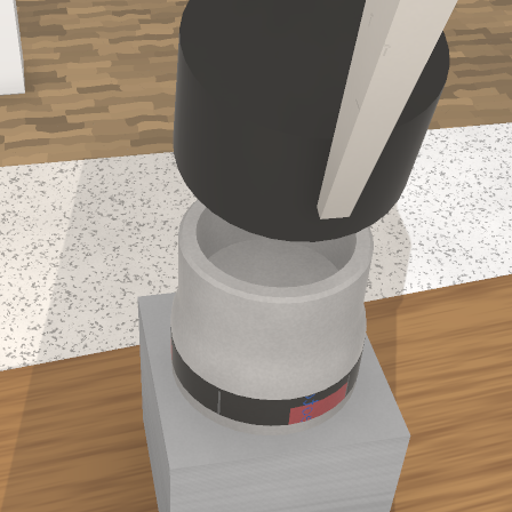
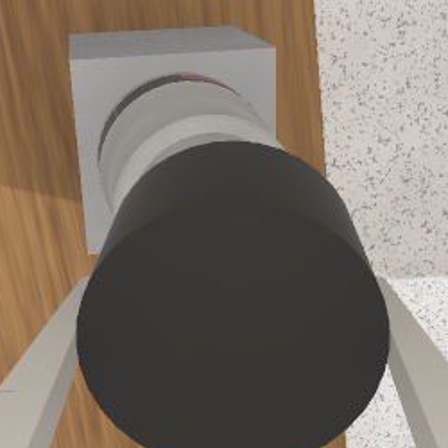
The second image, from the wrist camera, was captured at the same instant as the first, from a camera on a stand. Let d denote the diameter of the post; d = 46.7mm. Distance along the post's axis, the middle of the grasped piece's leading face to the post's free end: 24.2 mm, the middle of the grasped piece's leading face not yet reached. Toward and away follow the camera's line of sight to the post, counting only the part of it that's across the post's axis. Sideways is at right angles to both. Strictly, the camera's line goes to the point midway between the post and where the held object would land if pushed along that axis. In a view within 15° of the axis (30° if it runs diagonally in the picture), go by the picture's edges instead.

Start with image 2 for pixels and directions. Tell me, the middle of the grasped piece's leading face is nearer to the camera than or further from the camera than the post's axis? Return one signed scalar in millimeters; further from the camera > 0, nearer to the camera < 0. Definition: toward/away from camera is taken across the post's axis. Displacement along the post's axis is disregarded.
2
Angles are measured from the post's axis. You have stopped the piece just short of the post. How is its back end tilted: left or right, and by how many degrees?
Left, 12.5°
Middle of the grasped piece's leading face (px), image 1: (291, 147)
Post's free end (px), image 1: (275, 232)
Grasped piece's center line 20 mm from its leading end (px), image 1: (305, 80)
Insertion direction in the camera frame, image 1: [-0.01, 0.74, 0.67]
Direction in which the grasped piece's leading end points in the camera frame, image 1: [-0.06, 0.57, 0.82]
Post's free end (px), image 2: (210, 207)
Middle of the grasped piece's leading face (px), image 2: (232, 258)
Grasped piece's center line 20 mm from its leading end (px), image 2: (232, 309)
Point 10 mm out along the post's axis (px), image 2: (218, 224)
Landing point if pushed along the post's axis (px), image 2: (210, 214)
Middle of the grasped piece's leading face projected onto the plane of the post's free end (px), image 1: (283, 231)
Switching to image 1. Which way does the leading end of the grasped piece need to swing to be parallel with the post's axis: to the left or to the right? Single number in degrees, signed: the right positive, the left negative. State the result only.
4.5
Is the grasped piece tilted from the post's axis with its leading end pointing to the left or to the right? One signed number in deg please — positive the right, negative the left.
-4.5
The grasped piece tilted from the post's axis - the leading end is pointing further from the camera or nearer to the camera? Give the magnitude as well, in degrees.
12.6° further
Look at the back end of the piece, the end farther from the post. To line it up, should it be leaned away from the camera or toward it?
Away
